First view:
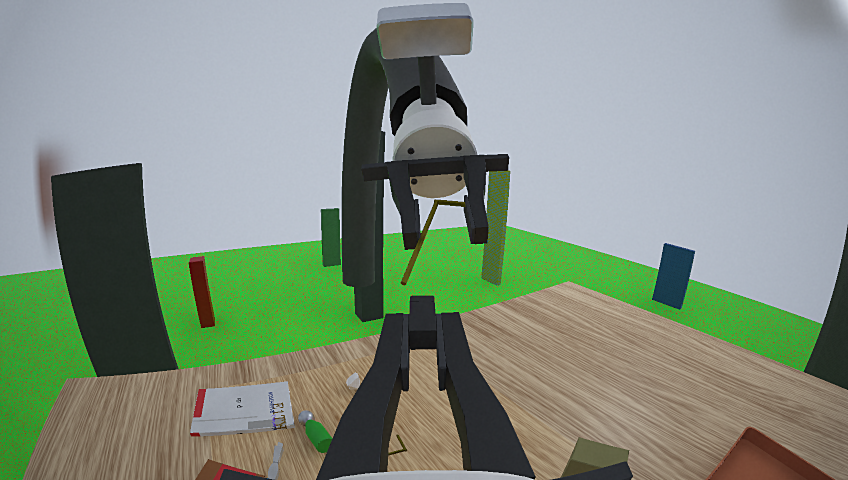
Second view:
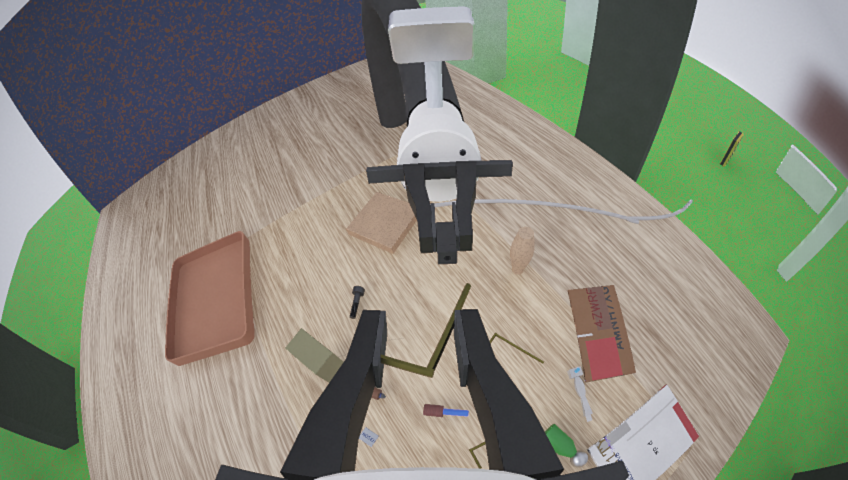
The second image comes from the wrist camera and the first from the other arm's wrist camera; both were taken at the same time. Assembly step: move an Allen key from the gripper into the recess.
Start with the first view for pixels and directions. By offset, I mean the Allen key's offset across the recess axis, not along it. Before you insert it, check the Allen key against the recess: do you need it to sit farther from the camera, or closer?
Closer
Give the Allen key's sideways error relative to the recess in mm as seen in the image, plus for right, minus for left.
-9.0 mm
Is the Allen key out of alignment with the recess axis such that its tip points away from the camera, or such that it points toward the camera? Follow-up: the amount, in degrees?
away, 24.0°
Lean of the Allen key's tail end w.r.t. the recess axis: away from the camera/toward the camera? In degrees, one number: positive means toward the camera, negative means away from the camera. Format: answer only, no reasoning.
24.0
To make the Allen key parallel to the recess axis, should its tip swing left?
no
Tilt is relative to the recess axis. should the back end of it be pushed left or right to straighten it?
left
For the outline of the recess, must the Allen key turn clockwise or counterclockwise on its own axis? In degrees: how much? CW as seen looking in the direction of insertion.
Can't tell exactly from this view: probably between 17.0° clockwise and 23.0° counterclockwise. I'd look again from closer, or from another side.
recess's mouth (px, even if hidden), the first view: (422, 304)
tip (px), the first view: (403, 283)
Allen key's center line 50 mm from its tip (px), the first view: (431, 216)
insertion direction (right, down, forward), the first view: [0.02, 0.41, -0.91]
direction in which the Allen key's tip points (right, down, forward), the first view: [-0.28, 0.70, -0.65]
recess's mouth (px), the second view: (447, 258)
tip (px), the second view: (468, 285)
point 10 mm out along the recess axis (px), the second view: (448, 272)
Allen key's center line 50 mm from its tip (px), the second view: (439, 348)
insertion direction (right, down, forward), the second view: [-0.01, -0.69, 0.73]
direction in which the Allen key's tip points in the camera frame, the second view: [0.31, -0.35, 0.88]
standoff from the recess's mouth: 18.5 mm
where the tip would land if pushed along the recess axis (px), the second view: (464, 258)
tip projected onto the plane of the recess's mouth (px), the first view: (401, 305)
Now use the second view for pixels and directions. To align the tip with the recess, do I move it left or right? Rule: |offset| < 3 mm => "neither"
left
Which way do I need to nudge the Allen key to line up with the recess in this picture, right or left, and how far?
Left, 9.0 mm
